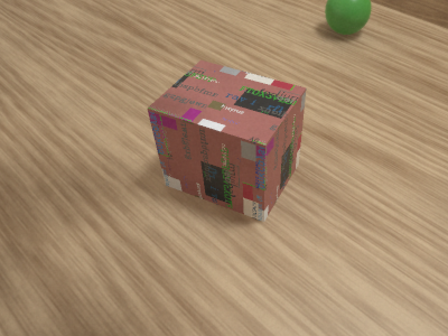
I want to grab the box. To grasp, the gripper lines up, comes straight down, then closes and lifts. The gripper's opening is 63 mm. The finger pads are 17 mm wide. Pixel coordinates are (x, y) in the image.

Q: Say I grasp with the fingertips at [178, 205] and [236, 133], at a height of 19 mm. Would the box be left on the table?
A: Yes.
